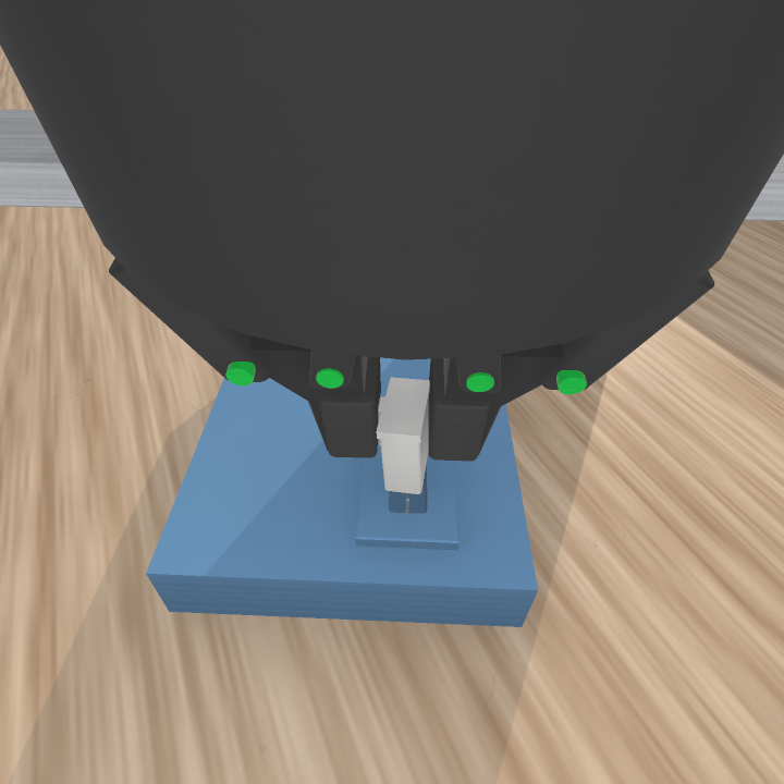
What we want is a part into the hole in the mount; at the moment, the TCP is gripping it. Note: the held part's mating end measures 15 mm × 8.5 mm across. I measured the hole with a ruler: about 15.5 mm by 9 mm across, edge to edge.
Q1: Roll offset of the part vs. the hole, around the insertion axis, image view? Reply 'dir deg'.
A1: cw 8

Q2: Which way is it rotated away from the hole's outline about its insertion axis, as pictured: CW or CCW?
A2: CW

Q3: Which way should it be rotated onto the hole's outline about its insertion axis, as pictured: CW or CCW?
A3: CCW

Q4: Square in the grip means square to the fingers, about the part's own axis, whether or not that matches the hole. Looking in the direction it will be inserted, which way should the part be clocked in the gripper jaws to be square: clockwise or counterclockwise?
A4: Counterclockwise

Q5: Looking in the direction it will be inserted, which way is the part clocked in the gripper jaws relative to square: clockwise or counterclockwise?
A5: Clockwise

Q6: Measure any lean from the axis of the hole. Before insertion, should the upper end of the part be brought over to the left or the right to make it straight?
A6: right

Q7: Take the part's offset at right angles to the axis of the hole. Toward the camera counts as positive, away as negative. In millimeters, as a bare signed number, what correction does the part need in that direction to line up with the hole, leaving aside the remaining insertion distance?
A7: 2.3

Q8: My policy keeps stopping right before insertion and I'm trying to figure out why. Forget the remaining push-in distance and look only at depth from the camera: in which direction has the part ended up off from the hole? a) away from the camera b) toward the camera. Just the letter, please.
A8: a
